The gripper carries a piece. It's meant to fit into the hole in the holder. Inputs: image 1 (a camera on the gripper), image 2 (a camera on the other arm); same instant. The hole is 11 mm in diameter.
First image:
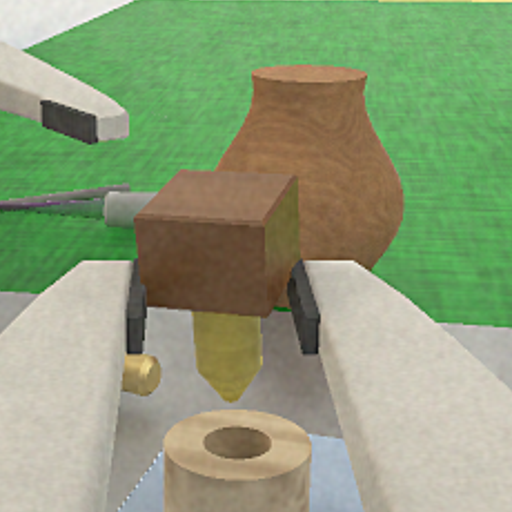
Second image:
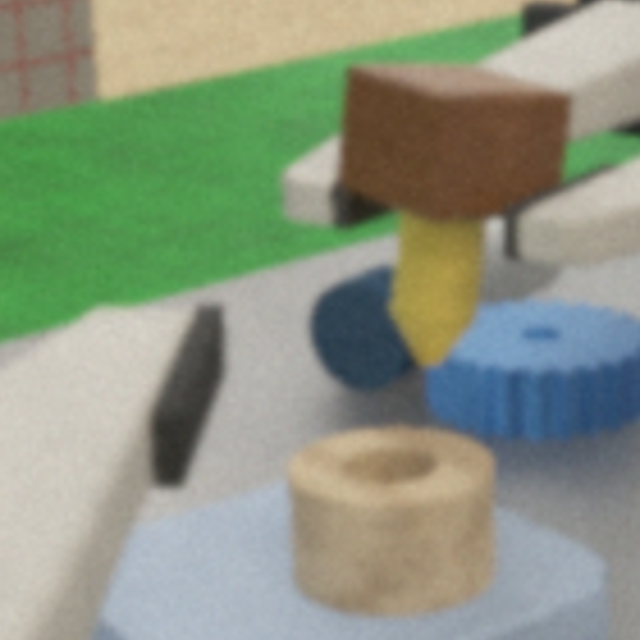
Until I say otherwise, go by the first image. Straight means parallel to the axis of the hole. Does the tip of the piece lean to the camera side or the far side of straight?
It leans to the far side, by 7°.

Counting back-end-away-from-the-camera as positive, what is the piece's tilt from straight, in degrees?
-7 degrees

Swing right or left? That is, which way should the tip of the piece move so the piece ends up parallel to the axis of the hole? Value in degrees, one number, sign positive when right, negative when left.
-4

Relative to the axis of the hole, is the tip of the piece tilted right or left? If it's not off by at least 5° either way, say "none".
none

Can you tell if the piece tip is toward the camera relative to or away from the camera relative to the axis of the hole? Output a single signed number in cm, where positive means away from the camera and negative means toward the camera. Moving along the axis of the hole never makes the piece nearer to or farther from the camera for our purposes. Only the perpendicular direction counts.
-0.6

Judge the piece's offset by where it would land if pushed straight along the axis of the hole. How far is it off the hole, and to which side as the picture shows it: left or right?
1 mm to the left
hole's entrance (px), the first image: [237, 442]
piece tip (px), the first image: [231, 398]
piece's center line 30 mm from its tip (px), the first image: [219, 214]
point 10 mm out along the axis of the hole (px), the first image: [238, 385]
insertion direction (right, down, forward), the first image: [0.00, 0.94, 0.34]
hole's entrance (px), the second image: [391, 465]
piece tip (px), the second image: [428, 363]
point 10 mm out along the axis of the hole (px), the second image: [388, 383]
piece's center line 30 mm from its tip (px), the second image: [456, 105]
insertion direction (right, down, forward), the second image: [0.01, 0.94, 0.33]
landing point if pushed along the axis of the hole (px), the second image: [430, 450]
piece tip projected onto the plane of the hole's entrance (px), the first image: [230, 461]

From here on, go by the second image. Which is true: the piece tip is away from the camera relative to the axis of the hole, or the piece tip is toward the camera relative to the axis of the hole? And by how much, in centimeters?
away, 0.4 cm

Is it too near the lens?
No
